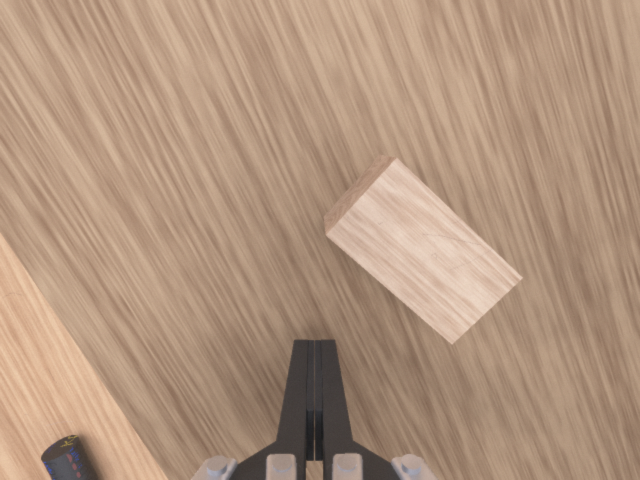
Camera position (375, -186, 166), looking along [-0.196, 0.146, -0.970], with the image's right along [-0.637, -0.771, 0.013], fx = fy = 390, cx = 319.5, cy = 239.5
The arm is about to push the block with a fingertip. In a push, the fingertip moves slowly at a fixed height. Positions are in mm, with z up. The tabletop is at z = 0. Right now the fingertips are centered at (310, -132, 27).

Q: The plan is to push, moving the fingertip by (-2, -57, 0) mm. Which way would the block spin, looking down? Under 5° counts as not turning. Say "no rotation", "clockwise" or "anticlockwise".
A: anticlockwise
